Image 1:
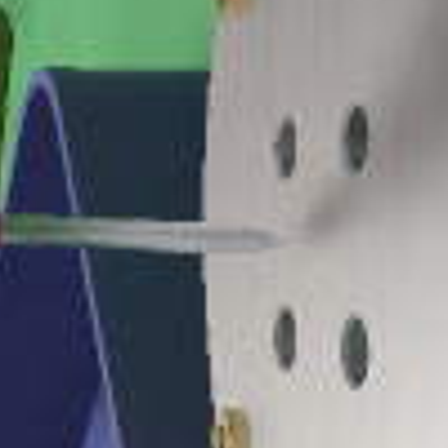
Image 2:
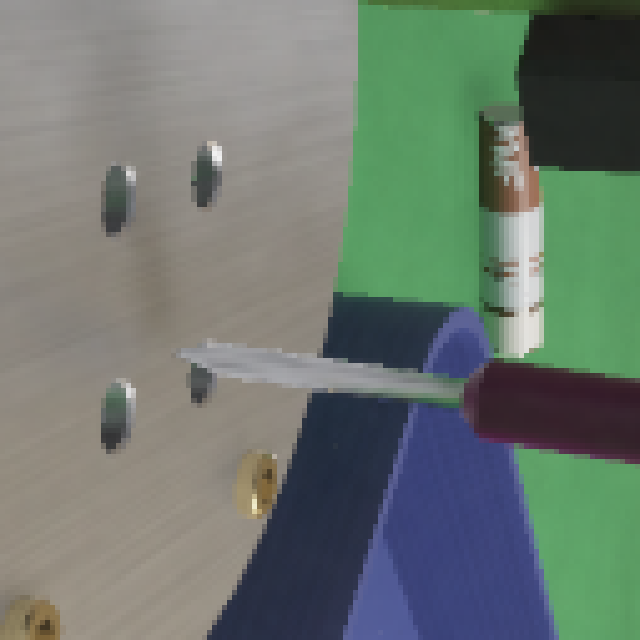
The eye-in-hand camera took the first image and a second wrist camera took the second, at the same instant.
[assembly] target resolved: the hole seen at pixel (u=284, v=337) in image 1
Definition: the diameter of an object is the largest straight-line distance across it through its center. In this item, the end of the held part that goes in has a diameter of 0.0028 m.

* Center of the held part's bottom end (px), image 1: [286, 241]
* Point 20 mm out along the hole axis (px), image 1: [65, 333]
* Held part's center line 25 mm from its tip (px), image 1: [5, 229]
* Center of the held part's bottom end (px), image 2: [175, 352]
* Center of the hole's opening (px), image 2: [204, 372]
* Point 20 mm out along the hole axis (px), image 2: [422, 394]
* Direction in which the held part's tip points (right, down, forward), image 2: [-0.99, -0.15, 0.08]
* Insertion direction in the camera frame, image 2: [-0.99, -0.10, 0.07]
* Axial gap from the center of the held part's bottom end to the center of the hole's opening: 1 mm
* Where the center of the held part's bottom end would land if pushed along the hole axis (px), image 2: [163, 350]
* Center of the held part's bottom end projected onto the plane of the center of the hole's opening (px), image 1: [298, 241]

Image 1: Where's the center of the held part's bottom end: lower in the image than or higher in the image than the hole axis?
Higher

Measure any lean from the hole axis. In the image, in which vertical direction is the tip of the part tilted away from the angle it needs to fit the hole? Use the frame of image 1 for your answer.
Down

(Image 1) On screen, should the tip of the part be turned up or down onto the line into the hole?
up

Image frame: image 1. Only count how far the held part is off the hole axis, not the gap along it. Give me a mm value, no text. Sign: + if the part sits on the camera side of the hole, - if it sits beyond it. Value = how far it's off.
4

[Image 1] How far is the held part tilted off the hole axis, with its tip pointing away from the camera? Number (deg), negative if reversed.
-2

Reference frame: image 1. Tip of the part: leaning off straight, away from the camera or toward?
Toward

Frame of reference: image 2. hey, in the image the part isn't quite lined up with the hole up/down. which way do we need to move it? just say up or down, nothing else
down
